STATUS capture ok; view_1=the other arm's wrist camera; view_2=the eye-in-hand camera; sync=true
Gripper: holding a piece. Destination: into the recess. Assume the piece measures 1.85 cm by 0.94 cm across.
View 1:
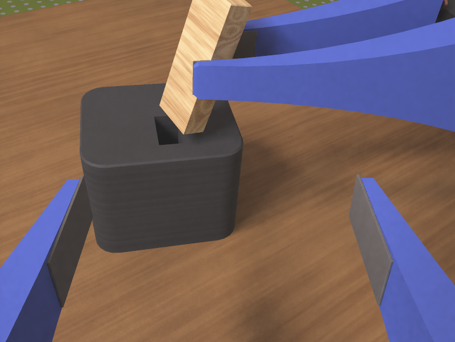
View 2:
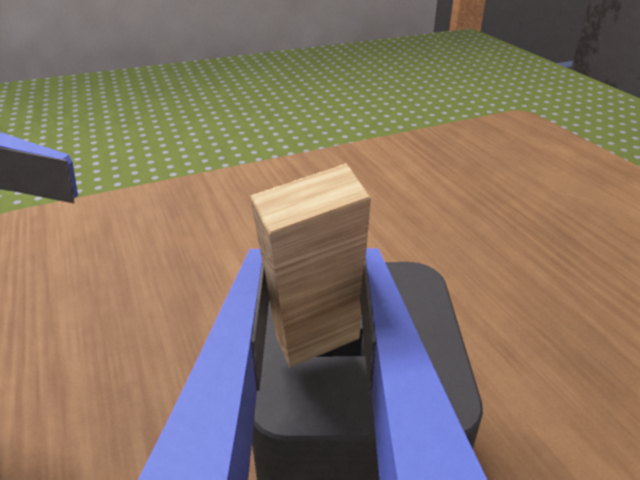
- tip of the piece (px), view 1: (180, 119)
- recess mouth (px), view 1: (168, 129)
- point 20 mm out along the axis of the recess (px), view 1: (167, 86)
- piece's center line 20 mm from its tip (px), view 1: (196, 75)
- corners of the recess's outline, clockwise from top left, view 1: (154, 116), (178, 114), (184, 143), (159, 145)
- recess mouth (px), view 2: (327, 342)
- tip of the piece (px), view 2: (317, 337)
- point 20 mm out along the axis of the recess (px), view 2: (327, 284)
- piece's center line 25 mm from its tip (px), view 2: (314, 282)
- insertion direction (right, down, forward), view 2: [0.00, 0.81, 0.59]
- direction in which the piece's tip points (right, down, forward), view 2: [0.02, 0.61, 0.79]
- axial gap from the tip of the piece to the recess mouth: 6.5 mm
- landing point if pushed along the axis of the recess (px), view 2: (317, 355)
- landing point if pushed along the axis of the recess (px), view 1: (180, 132)
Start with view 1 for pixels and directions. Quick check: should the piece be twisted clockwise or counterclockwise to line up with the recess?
clockwise
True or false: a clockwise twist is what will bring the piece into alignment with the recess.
True
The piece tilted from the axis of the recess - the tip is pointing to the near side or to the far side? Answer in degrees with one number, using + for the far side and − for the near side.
-1
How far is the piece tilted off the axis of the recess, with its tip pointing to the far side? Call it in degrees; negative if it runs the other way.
-1
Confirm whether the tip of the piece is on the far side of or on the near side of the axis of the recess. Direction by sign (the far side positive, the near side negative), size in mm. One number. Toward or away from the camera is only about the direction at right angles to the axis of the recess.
-2.1
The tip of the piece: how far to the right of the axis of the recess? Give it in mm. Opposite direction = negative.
4.8
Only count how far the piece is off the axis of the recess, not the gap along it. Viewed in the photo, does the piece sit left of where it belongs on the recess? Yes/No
No
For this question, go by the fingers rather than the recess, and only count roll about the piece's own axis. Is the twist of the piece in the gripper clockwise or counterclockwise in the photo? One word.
counterclockwise
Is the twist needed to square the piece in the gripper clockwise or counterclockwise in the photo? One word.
clockwise
